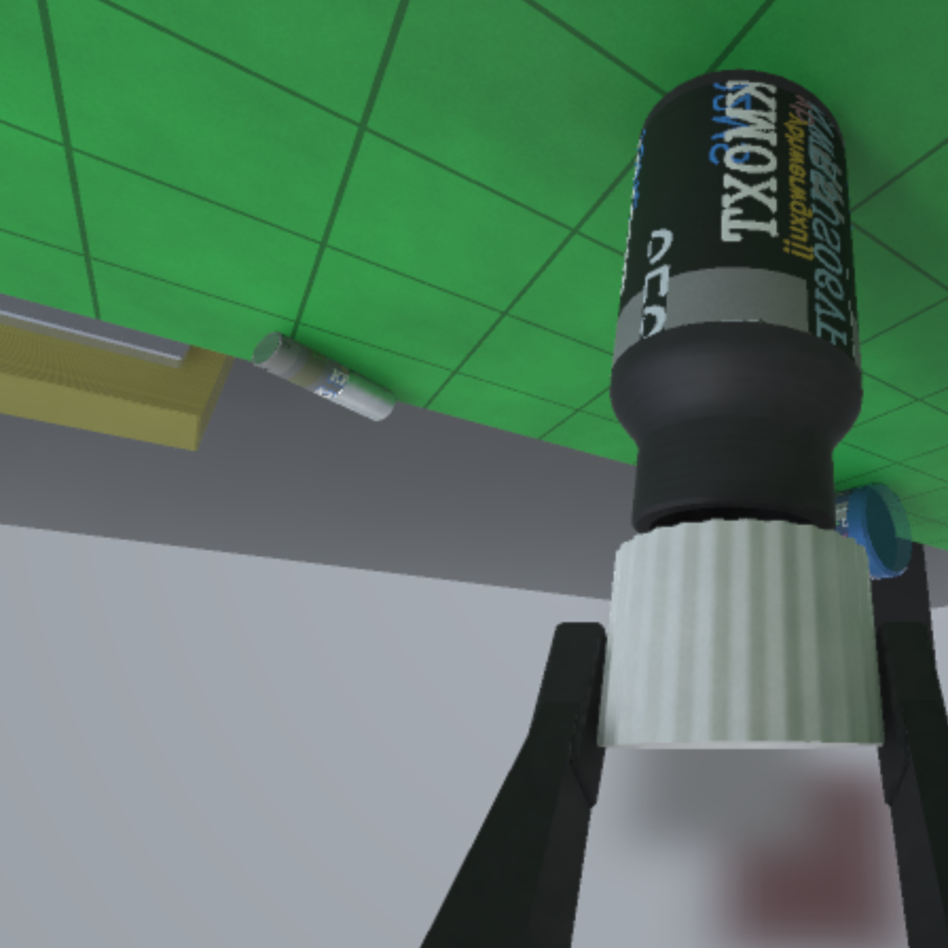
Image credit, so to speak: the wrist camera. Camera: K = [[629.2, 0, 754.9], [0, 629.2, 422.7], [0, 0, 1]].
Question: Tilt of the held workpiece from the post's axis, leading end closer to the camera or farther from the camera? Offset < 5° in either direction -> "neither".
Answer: neither
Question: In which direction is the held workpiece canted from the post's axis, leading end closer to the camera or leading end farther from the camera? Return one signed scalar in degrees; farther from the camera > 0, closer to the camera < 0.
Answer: +4
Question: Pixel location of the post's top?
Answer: (734, 531)
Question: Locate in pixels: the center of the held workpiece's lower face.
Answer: (742, 561)
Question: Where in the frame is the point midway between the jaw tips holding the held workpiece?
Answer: (742, 649)
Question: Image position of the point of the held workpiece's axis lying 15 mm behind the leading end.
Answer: (741, 648)
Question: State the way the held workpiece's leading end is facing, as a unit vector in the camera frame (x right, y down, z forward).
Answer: [0.00, -0.88, 0.48]
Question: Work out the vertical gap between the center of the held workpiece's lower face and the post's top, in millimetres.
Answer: 6.2
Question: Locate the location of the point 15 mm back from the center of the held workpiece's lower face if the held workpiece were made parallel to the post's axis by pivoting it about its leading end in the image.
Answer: (741, 648)
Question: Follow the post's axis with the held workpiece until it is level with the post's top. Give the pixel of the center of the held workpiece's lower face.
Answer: (742, 527)
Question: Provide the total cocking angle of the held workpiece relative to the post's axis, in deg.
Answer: 4
